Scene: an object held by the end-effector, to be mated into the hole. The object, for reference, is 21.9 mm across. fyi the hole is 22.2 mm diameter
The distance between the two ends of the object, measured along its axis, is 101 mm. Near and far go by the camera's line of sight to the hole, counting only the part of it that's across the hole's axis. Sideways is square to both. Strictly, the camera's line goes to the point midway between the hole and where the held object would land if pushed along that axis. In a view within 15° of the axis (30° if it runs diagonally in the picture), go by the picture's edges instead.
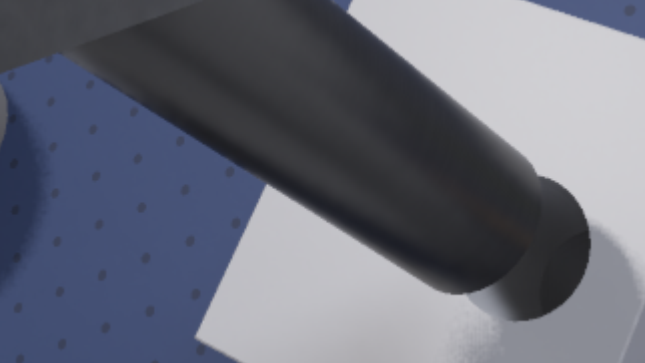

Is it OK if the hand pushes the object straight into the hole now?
No. Tilt the object's rear end 4° toward the bottom of the picture and 16° toward the viewer, pivoting on its tip. Shift the object 1 mm away from the viewer. Then push it straight in.
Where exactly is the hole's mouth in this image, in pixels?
[519, 246]
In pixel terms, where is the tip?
[472, 217]
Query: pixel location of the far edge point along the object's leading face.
[421, 189]
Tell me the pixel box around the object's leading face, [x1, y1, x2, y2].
[407, 144, 541, 294]
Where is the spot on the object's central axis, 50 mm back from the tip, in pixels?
[232, 44]
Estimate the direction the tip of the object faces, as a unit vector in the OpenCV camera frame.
[0.55, 0.51, 0.66]
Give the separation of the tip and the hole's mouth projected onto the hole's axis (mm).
21 mm
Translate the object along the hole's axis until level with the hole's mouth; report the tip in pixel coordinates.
[524, 247]
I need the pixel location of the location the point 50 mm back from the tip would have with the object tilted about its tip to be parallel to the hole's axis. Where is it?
[297, 117]
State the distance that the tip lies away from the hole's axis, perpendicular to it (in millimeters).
1 mm
